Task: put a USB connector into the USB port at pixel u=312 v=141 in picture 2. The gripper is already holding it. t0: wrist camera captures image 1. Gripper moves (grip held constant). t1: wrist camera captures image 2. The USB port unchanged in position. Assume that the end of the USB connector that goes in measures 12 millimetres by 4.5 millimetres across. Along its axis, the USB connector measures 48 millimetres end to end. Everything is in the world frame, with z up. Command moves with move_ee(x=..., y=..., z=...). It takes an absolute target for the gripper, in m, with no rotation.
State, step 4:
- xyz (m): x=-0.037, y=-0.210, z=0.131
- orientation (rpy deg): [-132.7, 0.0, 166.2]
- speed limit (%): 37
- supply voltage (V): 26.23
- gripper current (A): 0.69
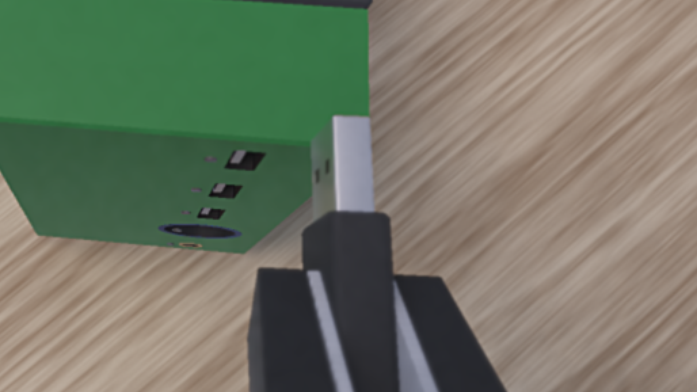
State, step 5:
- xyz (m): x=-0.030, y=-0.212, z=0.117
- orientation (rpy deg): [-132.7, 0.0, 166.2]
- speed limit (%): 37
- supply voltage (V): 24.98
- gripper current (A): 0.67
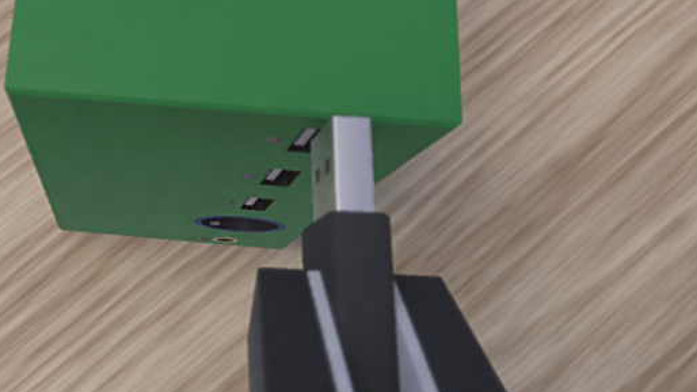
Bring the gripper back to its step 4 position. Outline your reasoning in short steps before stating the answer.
Now at x=-0.030, y=-0.212, z=0.117
Move by x=-0.007, y=0.002, z=0.014
x: -0.030 - 0.007 = -0.037
y: -0.212 + 0.002 = -0.210
z: 0.117 + 0.014 = 0.131
=> move_ee(x=-0.037, y=-0.210, z=0.131)
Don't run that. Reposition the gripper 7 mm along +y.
move_ee(x=-0.030, y=-0.205, z=0.117)
